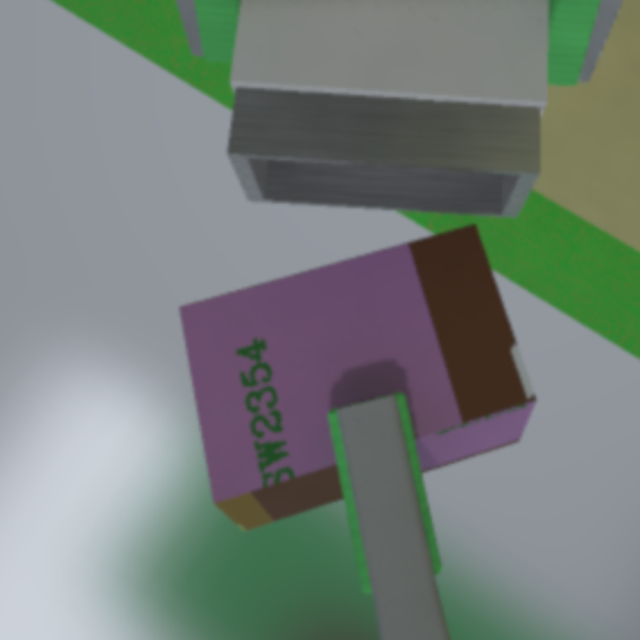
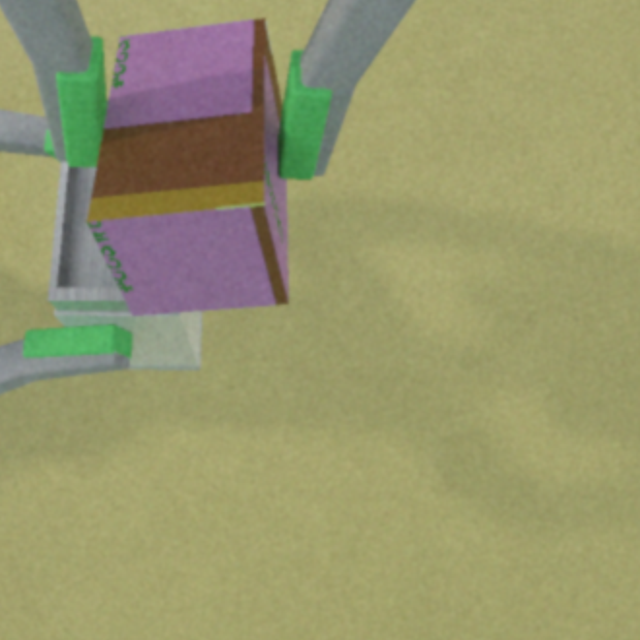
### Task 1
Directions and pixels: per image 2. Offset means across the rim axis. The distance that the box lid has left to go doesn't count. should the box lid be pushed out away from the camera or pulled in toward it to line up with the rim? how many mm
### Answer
pushed out away from the camera, 15 mm
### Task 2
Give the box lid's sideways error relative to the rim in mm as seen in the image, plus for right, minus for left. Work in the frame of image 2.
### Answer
+22 mm
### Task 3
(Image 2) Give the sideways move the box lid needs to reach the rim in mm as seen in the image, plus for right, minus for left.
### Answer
-22 mm
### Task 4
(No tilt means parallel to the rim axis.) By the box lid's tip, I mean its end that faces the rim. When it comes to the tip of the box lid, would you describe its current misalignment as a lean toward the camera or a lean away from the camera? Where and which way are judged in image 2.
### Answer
Toward
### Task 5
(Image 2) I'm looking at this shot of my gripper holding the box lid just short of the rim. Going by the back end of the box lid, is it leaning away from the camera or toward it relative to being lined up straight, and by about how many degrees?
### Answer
Away from the camera, 21°
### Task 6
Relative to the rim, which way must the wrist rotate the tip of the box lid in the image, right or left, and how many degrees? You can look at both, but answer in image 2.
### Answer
Left, 3 degrees
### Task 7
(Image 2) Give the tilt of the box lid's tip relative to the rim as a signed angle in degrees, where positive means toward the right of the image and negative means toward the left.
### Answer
+3°
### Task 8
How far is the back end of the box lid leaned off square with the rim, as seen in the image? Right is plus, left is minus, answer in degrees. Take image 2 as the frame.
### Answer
-3°
